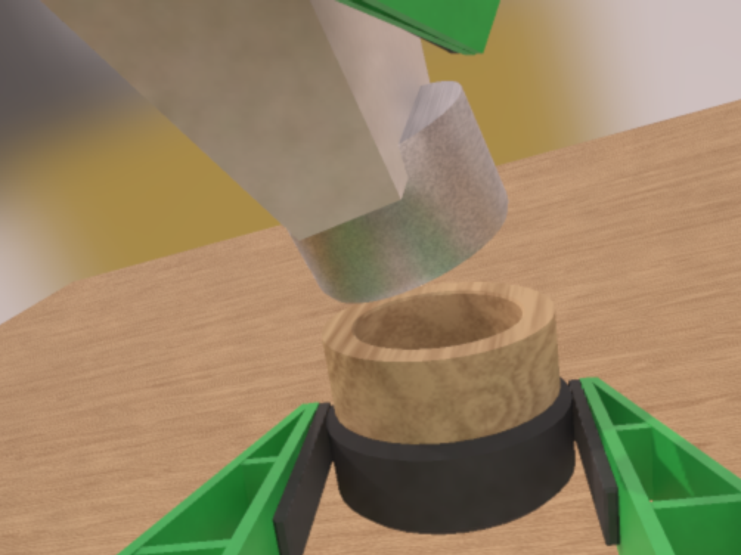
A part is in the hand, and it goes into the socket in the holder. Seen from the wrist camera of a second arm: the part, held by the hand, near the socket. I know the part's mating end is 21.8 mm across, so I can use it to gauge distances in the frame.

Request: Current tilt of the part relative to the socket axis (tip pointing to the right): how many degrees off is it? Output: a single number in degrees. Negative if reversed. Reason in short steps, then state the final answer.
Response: Tip at (416, 247)
20 mm back along its center line: (325, 63)
If it were straight, that would be at (389, 42)
The difference has a component of 66.0 px to the left
At about 10.56 px/mm, that's 66.0 / 10.56 = 6.2 mm
Its rear end leans asin(6.2 / 20) = 18° that way, so its tip points to the right
=> 18

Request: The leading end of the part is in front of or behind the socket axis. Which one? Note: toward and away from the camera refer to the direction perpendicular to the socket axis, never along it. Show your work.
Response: Tip at (416, 247), socket at (438, 317)
Gap along the axis ≈ 14.7 mm
Pushed straight in, it lands at (433, 376)
Its miss has a component of 57.3 px toward the viewer
Scale that way ≈ 2.83 px/mm
Offset = 57.3 / 2.83 = 20.2 mm
=> In front

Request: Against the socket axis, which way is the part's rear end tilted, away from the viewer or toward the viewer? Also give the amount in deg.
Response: Toward, 6°

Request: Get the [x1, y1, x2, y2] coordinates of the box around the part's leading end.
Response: [329, 197, 506, 303]

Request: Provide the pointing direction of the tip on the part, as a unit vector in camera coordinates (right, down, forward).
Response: [0.39, 0.76, 0.52]

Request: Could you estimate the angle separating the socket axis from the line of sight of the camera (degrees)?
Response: 72°
